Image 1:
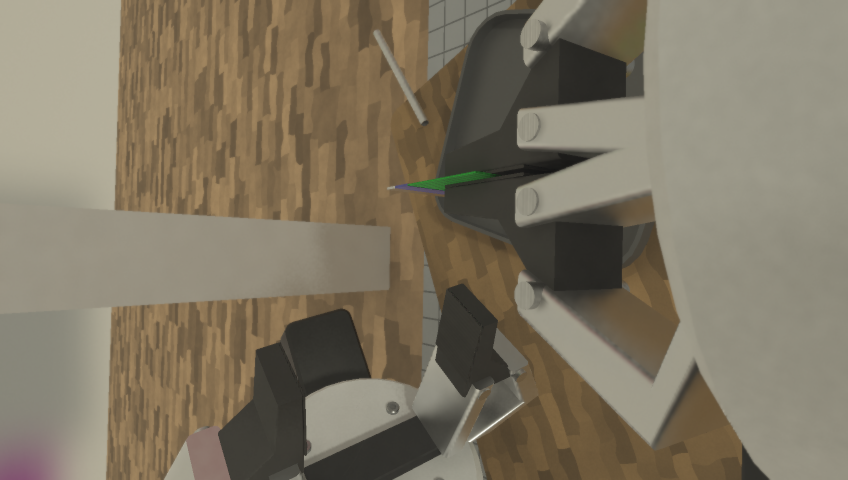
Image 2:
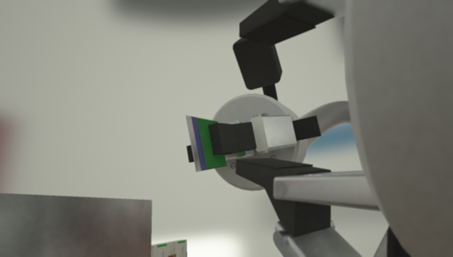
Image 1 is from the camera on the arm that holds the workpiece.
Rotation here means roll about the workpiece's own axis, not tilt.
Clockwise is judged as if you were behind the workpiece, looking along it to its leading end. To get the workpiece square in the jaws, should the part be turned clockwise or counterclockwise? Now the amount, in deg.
2 degrees counterclockwise
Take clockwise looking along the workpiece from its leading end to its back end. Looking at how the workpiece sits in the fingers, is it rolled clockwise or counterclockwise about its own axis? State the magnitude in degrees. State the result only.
2 degrees counterclockwise
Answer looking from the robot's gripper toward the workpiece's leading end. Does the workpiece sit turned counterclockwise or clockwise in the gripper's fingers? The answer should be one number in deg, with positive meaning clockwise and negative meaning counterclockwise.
2
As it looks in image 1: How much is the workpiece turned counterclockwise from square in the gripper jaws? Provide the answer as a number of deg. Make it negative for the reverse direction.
-2
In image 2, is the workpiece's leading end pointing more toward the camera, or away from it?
Toward
